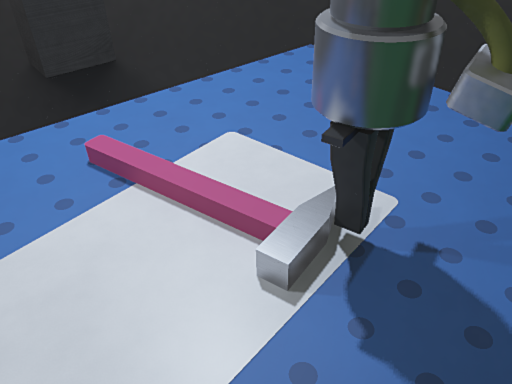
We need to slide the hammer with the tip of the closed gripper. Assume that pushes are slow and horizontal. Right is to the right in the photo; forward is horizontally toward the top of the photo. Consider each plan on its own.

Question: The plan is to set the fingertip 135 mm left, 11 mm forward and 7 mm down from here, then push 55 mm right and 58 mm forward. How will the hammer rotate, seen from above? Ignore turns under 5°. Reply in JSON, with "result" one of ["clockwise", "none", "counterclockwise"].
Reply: {"result": "clockwise"}

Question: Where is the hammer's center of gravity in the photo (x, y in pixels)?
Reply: [283, 228]

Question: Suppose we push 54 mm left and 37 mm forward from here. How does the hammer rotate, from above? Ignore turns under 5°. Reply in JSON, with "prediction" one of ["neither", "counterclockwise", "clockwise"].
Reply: {"prediction": "counterclockwise"}

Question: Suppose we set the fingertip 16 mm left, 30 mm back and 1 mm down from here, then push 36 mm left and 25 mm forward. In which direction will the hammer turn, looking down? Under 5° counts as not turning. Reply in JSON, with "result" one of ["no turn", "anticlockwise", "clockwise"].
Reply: {"result": "no turn"}

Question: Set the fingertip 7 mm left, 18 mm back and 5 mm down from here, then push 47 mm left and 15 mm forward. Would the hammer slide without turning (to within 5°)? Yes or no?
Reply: Yes

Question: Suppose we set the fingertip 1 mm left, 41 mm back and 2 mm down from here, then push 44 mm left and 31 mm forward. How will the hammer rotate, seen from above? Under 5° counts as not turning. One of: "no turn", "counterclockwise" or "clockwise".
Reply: no turn
